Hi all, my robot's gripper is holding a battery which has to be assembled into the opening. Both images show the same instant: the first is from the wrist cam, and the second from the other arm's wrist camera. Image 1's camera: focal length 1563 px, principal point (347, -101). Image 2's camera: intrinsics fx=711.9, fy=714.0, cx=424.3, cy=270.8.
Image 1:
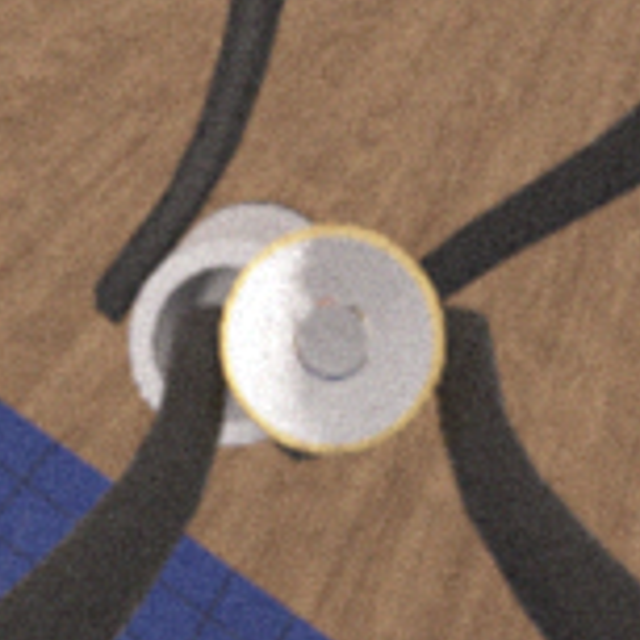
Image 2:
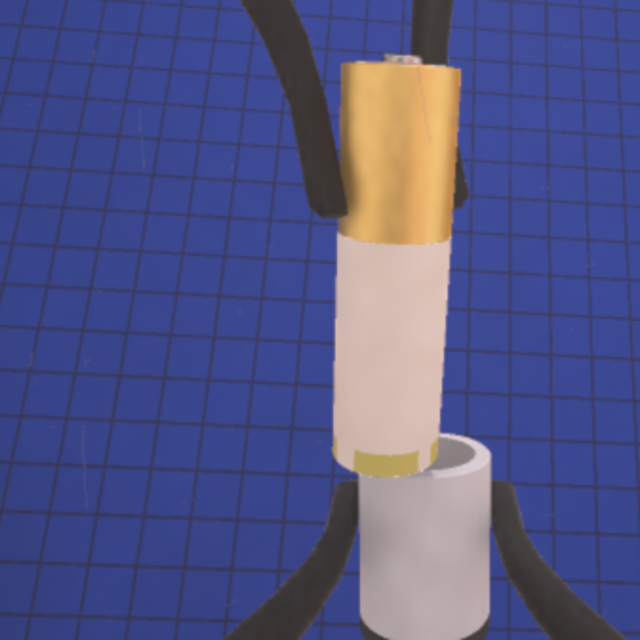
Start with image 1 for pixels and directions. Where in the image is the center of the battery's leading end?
(332, 300)

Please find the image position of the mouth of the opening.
(229, 343)

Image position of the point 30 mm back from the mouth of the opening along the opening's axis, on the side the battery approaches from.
(194, 411)

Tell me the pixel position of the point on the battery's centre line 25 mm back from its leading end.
(332, 311)

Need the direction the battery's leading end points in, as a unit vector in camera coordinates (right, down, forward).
[-0.01, 0.20, 0.98]

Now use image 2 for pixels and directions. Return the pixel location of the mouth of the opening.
(424, 452)

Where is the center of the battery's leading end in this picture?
(385, 451)

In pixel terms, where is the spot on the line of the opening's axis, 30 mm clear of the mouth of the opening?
(425, 297)

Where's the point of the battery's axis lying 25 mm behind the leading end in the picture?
(391, 315)

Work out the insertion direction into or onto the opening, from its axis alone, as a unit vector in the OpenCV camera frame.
[0.00, 1.00, 0.08]

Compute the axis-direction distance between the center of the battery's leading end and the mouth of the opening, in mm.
4.5

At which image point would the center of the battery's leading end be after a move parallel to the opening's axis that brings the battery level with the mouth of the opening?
(385, 477)

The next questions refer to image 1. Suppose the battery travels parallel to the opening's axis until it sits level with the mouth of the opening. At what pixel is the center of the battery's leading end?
(334, 293)

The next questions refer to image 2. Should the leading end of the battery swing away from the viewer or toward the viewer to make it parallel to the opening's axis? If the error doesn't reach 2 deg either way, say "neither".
Toward

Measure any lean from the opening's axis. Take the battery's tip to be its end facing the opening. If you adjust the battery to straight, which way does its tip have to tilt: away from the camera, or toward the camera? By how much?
Toward the camera, 9 degrees

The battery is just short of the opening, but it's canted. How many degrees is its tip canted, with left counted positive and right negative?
+3°

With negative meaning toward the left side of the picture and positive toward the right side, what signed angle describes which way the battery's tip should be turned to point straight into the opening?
+3°

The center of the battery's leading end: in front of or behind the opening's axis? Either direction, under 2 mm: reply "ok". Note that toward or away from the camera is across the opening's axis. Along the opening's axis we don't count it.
In front

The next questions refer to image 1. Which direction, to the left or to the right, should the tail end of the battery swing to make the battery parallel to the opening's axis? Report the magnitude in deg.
3 deg left

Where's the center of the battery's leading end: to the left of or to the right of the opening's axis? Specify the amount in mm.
13.3 mm right

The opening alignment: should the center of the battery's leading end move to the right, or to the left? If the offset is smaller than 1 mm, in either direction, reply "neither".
Left
